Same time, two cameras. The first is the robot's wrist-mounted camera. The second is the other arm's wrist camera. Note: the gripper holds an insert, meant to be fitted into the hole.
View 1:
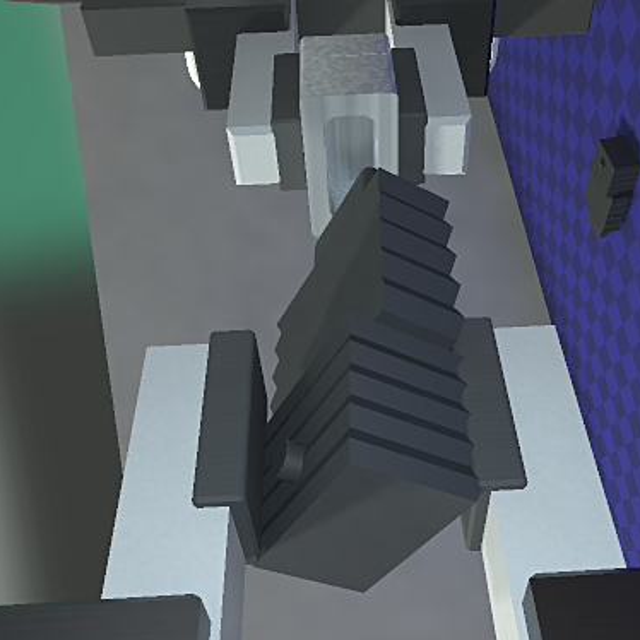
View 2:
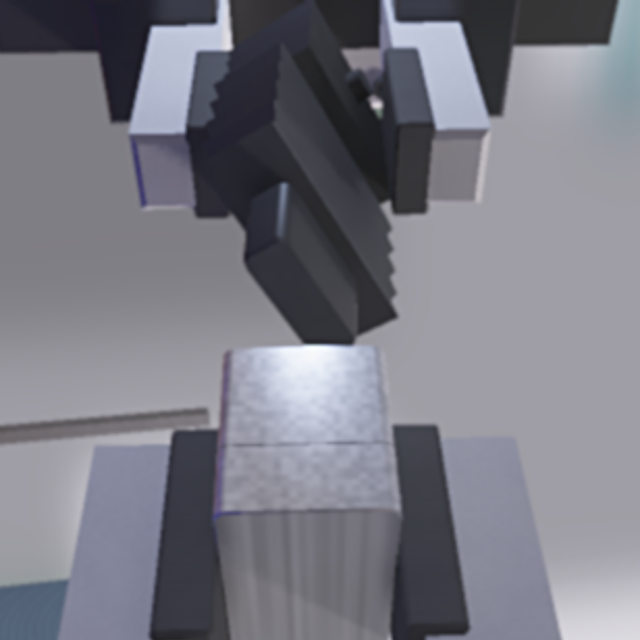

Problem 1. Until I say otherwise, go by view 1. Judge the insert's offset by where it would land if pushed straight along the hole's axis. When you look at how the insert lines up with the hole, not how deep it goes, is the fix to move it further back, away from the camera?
Yes
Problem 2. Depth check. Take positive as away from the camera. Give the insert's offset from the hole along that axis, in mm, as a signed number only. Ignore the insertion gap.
-5.3
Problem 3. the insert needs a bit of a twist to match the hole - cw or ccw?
ccw
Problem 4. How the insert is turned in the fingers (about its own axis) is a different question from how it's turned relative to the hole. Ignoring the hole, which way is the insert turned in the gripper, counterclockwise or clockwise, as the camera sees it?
It's turned clockwise in the gripper.
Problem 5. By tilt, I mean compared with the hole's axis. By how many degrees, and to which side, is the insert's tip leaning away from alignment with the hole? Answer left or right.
2 degrees, right
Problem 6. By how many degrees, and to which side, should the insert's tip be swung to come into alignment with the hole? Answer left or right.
2 degrees, left
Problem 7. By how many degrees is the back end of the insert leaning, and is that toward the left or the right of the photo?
2°, toward the left.
